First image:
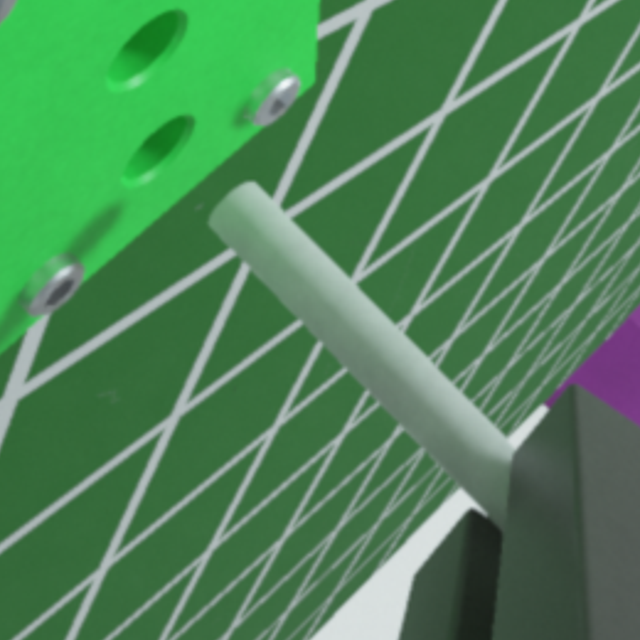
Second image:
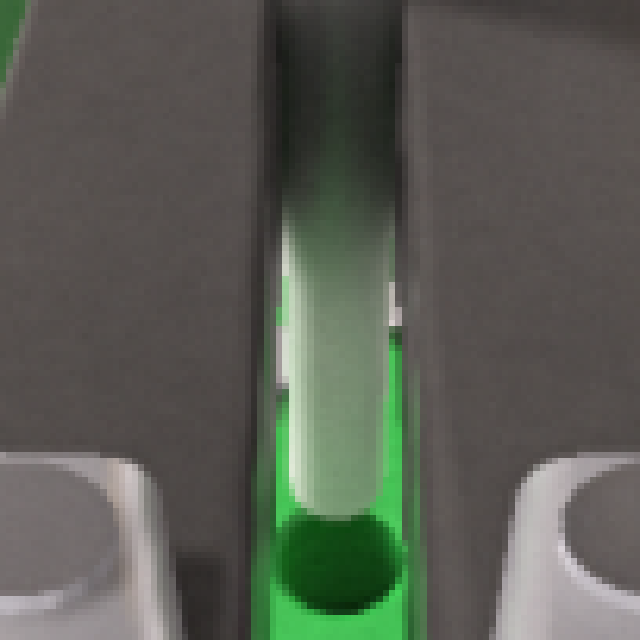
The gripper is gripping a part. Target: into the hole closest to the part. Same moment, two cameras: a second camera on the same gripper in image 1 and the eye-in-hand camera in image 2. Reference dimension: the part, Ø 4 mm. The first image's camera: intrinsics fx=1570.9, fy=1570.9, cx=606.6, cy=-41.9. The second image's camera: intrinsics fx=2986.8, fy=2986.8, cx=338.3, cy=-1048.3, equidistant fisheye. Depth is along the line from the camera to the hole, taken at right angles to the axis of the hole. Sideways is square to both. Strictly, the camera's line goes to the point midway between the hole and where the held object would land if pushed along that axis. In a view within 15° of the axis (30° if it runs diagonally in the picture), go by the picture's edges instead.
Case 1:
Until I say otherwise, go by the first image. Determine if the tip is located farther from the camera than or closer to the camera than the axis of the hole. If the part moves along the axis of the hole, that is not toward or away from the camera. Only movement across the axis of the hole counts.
Farther
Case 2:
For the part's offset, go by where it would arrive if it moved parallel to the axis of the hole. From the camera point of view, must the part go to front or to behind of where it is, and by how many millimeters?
To front, 1 mm
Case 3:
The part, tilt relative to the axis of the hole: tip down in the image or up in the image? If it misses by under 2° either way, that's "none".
Up
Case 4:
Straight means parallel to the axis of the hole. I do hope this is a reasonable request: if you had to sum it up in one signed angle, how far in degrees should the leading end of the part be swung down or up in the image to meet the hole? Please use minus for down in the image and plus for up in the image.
-3.3°
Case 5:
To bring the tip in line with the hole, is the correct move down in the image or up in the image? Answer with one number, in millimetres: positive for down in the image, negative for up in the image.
+1
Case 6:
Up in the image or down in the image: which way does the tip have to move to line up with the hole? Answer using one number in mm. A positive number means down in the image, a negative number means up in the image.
+1
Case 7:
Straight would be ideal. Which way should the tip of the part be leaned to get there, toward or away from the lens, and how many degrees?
Toward the lens, 2.2°
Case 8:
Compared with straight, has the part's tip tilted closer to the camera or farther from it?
Farther from the camera.
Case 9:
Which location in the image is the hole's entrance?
(159, 150)
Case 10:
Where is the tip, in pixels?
(232, 204)
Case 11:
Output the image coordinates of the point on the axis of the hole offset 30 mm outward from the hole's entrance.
(496, 456)
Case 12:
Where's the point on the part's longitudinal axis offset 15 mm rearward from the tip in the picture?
(386, 363)
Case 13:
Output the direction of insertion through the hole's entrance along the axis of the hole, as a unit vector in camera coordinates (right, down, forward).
[-0.76, -0.60, 0.24]
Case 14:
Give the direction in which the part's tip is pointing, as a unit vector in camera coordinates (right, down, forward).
[-0.72, -0.63, 0.29]
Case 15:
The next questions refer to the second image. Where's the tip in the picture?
(337, 476)
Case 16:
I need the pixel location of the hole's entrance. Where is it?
(341, 557)
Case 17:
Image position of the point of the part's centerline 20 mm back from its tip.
(337, 279)
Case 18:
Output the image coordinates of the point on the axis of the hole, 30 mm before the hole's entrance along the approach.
(314, 227)
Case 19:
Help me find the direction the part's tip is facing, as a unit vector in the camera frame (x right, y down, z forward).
[0.00, 0.78, 0.62]
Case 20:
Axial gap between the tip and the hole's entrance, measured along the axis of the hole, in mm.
6 mm
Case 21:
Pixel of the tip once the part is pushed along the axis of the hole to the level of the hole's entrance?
(341, 531)
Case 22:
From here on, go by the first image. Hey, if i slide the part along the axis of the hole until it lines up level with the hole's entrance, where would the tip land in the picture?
(170, 148)
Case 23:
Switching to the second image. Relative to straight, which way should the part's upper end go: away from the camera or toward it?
Its upper end should go away from the camera.
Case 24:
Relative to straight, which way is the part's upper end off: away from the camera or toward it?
Its upper end is off toward the camera.
